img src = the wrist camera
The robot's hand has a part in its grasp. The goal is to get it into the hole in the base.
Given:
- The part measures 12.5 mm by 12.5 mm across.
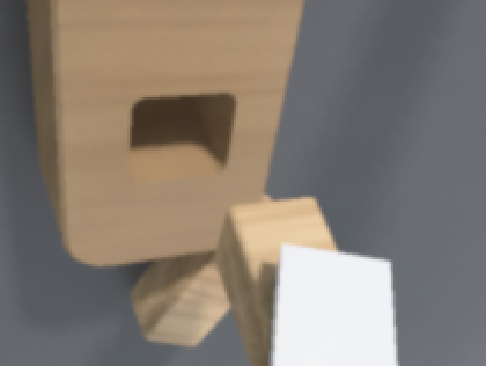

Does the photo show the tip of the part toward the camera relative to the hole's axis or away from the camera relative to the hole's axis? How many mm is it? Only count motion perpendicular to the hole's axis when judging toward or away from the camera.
Away, 8.9 mm

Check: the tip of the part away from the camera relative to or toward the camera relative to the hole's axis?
Away

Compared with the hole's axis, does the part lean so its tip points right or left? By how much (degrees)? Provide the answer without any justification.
Right, 5°

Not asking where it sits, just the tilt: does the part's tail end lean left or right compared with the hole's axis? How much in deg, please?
Left, 5°

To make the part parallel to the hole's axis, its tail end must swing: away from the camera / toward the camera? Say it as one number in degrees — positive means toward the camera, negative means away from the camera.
+7

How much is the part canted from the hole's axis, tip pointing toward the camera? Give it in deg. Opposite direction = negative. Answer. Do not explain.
+7

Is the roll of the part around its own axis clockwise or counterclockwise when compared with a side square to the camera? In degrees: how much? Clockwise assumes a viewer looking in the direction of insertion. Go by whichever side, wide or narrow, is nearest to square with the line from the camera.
Clockwise, 24°

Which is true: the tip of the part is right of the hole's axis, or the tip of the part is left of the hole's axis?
Right

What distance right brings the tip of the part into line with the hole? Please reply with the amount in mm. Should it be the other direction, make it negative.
-4.5
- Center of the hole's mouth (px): [182, 139]
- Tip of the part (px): [263, 230]
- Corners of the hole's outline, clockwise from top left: [131, 98], [238, 92], [225, 174], [128, 184]
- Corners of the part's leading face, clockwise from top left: [228, 206], [317, 196], [294, 250], [212, 262]
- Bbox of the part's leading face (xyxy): [212, 196, 317, 262]
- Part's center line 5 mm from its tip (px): [275, 260]
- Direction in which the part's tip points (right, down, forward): [-0.35, -0.83, 0.43]
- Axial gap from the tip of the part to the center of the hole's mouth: 13.1 mm
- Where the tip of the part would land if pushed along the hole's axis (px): [232, 167]
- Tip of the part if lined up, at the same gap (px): [212, 204]
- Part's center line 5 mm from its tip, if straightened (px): [277, 256]
